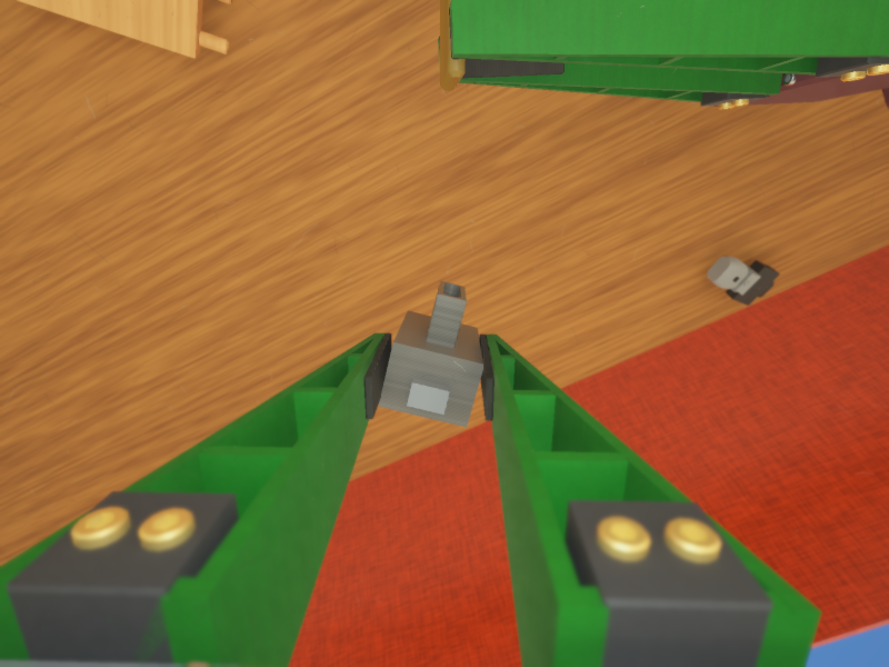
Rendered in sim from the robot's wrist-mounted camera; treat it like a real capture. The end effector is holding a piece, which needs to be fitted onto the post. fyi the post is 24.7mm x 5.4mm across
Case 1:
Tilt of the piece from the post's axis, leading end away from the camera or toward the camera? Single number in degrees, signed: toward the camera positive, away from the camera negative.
-3
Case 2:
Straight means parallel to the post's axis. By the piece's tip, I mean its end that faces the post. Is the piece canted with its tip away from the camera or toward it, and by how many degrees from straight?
Tip away from the camera, 3°
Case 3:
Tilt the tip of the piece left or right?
Left
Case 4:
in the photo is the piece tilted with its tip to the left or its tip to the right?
right
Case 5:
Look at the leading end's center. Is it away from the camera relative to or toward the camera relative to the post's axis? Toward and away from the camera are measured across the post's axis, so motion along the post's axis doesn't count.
Toward
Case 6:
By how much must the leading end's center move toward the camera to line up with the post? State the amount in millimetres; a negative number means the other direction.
-5
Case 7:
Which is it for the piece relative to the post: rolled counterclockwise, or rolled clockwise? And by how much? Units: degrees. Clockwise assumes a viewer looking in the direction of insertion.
Counterclockwise, 8 deg
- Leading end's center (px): (452, 289)
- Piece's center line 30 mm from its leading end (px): (431, 369)
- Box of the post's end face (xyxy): [443, 76, 461, 91]
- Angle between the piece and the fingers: 88 deg
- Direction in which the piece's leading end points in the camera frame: [0.24, -0.94, -0.25]
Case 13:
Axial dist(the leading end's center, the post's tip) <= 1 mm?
No
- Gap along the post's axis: 64 mm
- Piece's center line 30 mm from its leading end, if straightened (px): (451, 371)
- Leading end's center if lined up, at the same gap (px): (450, 287)
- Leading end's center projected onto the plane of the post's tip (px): (454, 81)
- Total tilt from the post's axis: 14 deg
